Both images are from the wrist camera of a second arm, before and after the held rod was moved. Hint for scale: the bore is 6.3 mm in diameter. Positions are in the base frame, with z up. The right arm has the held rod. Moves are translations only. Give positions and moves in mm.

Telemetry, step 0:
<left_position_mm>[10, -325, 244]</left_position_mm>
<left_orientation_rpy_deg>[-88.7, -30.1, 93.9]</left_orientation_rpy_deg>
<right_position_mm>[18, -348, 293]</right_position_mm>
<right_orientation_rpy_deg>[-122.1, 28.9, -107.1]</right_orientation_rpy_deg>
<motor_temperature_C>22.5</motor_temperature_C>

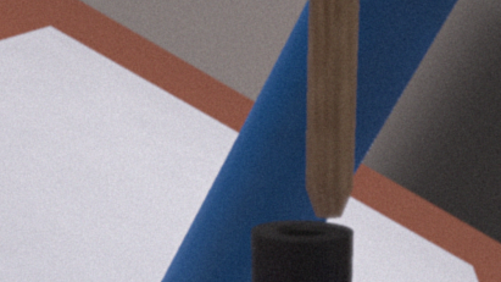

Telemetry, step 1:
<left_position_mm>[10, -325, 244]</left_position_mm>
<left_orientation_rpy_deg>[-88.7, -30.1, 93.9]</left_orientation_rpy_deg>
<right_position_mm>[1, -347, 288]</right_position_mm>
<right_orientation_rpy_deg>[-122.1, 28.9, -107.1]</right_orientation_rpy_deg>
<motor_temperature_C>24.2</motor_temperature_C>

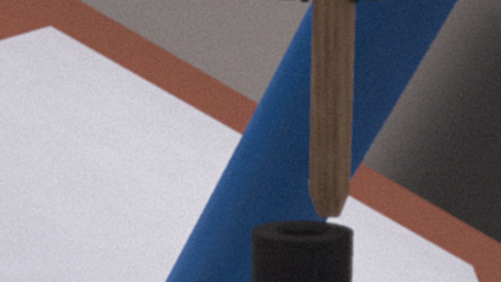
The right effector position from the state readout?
[1, -347, 288]
